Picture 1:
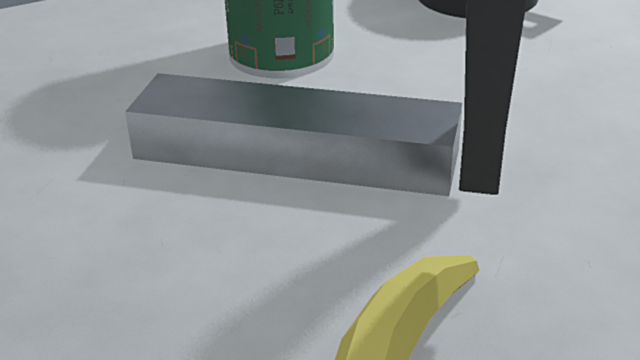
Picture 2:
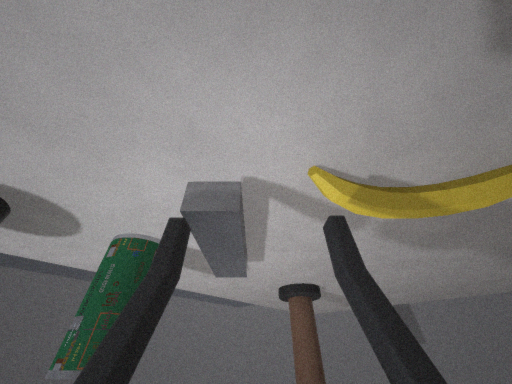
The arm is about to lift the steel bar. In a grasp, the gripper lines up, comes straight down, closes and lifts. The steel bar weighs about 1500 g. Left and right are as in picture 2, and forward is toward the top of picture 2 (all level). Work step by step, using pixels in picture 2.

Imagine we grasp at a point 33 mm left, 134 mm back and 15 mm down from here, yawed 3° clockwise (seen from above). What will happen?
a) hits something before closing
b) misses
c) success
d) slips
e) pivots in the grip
Open fingertips: (193, 269) and (263, 270)
Their height above the table: 32 mm
Way in: clear.
Between the pads: nothing. They close 4 mm short of it.
Answer: b
